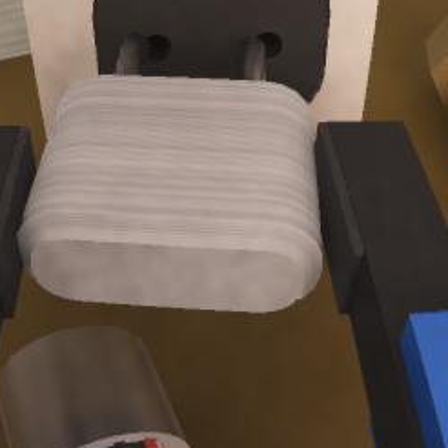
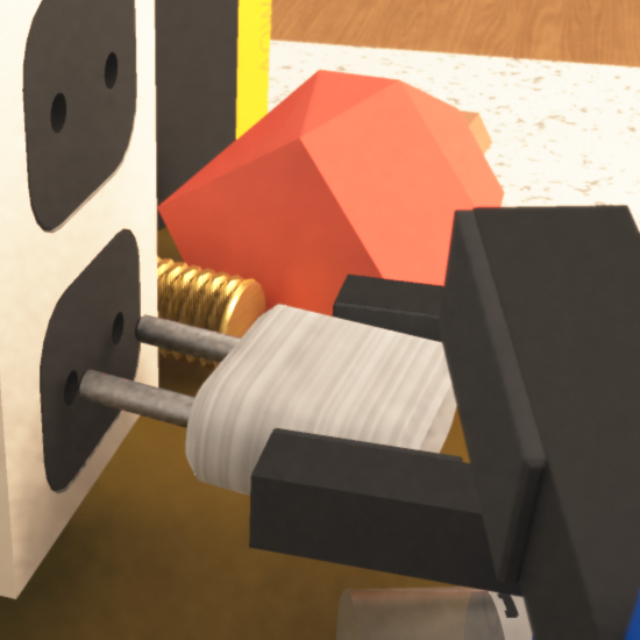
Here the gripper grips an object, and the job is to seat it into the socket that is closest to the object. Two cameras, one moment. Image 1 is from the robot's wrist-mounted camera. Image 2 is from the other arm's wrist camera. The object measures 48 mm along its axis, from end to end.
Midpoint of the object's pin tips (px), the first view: (193, 44)
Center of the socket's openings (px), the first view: (212, 46)
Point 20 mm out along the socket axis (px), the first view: (217, 114)
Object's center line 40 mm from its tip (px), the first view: (172, 225)
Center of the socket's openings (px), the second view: (95, 357)
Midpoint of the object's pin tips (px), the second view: (112, 354)
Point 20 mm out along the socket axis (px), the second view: (223, 378)
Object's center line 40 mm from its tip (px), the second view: (376, 423)
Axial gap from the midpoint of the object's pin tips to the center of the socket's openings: 4 mm
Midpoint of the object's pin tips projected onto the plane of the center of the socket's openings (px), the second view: (87, 350)
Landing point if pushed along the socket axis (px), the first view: (193, 32)
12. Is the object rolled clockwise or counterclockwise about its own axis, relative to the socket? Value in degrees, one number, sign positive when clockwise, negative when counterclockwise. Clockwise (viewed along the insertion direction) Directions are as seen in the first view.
1.4
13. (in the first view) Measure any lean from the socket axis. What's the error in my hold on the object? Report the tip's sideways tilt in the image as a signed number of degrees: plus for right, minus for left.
4.8°
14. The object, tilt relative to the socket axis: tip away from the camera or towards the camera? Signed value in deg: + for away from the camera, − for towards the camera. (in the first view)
-2.8
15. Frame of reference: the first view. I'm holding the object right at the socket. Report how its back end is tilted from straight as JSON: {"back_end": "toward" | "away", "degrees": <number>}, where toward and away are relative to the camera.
{"back_end": "away", "degrees": 2.8}
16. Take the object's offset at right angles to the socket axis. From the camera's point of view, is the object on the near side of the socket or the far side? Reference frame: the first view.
The near side.
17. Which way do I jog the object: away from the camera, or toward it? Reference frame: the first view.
away
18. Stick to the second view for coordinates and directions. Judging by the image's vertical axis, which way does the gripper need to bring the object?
Down
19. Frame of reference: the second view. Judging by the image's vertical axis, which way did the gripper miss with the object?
Up
